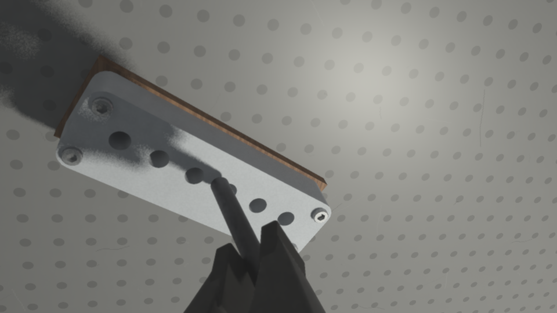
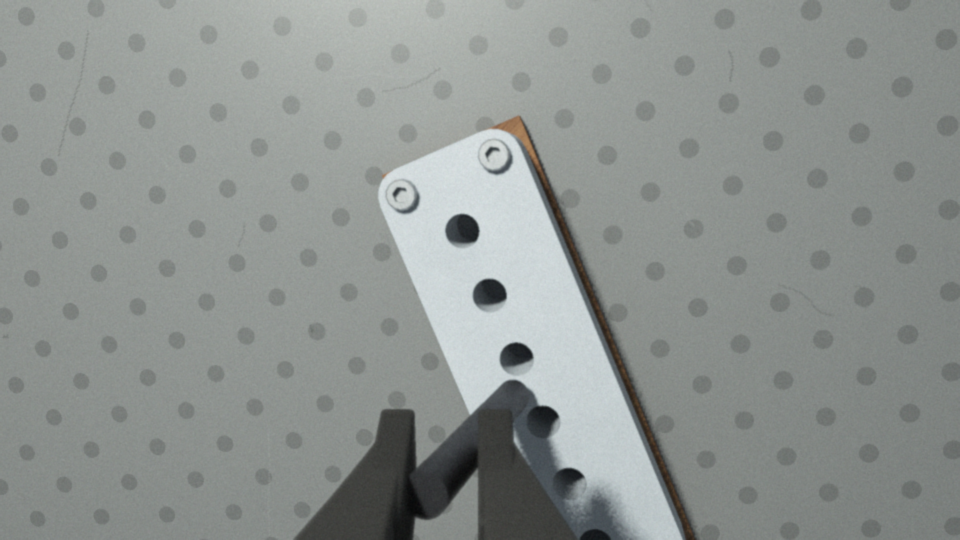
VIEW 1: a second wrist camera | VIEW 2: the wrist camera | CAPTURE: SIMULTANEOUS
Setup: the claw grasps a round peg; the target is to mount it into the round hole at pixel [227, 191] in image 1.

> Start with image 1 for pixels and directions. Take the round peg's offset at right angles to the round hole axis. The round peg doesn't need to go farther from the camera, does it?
Yes, it does.
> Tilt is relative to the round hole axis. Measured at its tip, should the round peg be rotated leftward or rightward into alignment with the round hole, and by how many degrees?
Rightward, 8°
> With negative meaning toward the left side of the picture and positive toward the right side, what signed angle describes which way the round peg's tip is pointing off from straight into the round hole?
-8°
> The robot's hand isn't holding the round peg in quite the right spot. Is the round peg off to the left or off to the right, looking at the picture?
It's off to the left.
